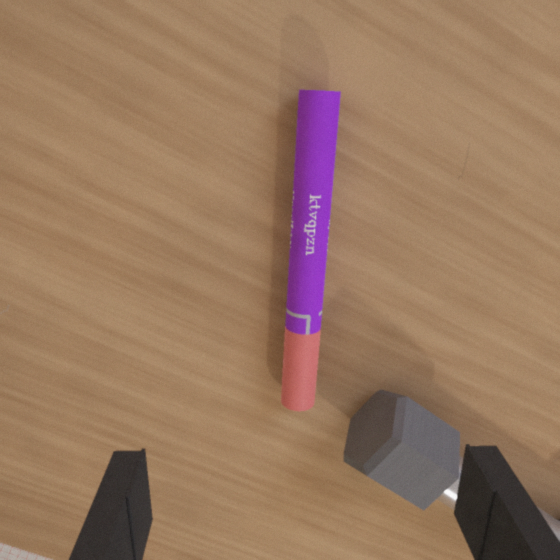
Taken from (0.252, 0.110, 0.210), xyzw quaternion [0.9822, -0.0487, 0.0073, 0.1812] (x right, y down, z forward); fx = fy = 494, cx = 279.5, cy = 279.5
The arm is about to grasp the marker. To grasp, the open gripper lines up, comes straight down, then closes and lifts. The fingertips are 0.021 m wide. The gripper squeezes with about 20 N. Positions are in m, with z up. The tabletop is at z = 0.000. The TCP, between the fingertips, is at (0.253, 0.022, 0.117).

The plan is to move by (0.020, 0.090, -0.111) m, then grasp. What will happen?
It's held firmly, and lifts cleanly.

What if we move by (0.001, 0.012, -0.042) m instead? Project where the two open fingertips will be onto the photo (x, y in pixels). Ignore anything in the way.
(174, 352) and (414, 350)
